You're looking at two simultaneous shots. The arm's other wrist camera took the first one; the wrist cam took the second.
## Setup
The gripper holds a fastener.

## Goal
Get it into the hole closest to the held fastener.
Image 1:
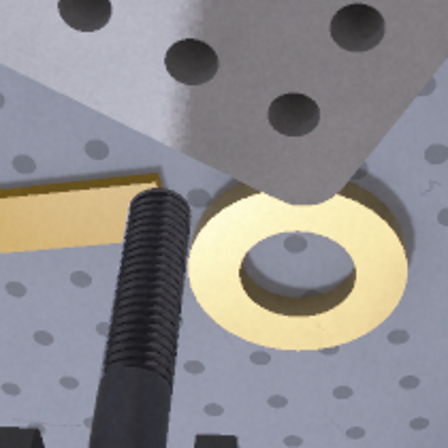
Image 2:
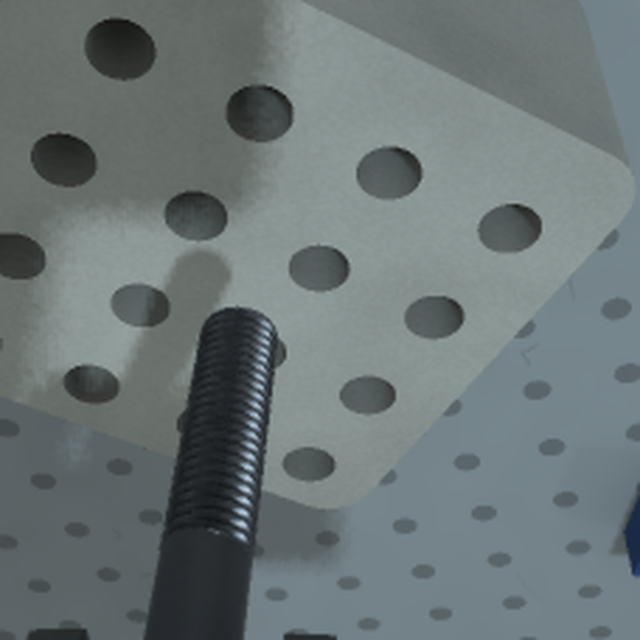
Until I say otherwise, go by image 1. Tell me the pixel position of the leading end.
[160, 210]

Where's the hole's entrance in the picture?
[191, 62]

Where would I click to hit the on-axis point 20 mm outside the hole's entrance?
[176, 135]

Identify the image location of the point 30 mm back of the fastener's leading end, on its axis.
[133, 403]

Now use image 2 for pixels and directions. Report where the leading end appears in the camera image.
[239, 334]

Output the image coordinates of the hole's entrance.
[259, 114]

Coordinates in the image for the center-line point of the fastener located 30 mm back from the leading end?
[203, 574]

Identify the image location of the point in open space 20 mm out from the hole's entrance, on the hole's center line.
[250, 214]

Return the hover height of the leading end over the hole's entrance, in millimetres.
38.1 mm

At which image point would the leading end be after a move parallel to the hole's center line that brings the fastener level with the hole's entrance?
[259, 122]

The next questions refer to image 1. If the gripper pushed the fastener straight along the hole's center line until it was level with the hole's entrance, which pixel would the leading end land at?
[191, 55]

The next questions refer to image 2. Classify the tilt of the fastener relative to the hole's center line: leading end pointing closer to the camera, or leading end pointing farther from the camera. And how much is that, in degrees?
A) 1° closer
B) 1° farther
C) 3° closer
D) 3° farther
D

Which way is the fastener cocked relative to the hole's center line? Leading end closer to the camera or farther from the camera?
Farther

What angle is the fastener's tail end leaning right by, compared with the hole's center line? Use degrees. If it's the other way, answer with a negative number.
-2

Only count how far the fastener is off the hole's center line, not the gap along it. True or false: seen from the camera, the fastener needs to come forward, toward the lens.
True

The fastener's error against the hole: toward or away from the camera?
Away
